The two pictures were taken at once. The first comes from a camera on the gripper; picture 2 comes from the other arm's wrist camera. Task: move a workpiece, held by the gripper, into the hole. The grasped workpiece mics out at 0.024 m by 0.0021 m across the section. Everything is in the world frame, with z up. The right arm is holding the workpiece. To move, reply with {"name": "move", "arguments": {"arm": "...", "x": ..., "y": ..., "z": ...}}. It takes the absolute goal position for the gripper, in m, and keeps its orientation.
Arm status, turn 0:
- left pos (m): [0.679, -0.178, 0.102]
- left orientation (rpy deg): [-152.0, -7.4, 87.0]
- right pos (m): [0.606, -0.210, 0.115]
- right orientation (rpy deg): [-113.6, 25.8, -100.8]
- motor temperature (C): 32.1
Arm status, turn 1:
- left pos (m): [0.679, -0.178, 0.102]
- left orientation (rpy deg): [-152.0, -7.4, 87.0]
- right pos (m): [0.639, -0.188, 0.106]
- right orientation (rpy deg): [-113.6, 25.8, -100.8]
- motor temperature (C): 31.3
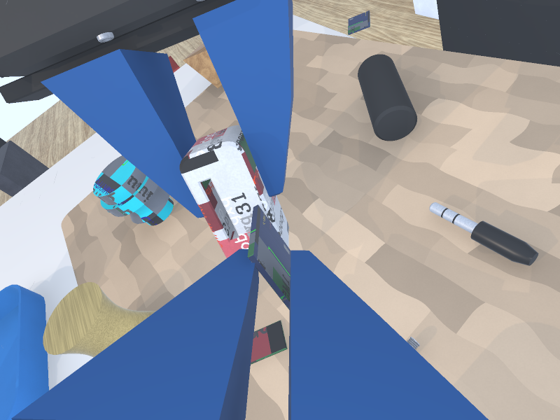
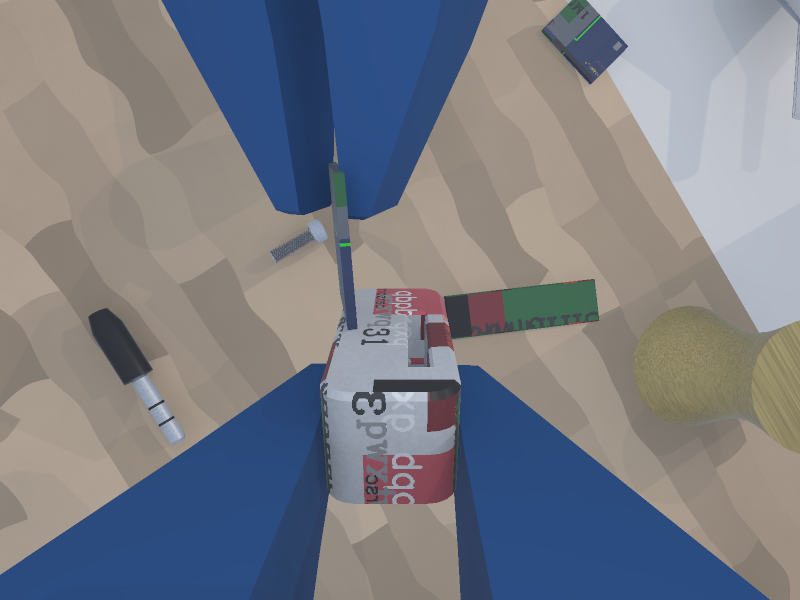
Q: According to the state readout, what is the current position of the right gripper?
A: [0.639, -0.188, 0.106]
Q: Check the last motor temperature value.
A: 31.3 C
